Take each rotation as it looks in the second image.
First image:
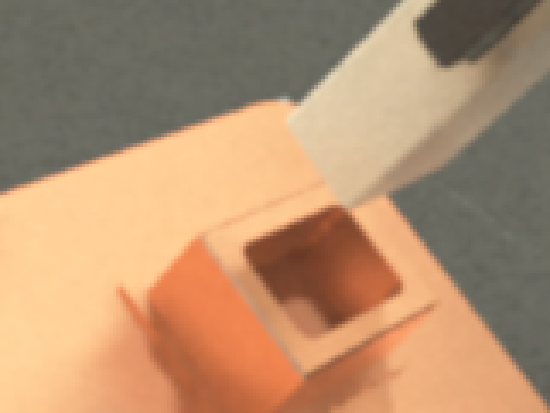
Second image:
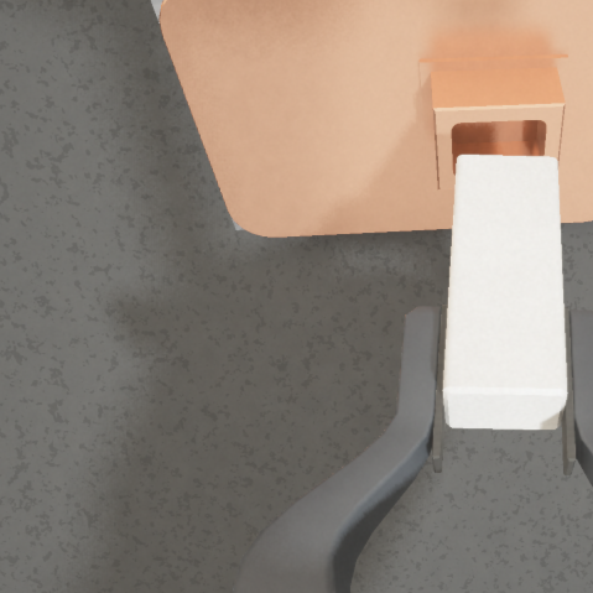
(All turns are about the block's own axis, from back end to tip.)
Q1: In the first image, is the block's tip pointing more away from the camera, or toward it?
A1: Away
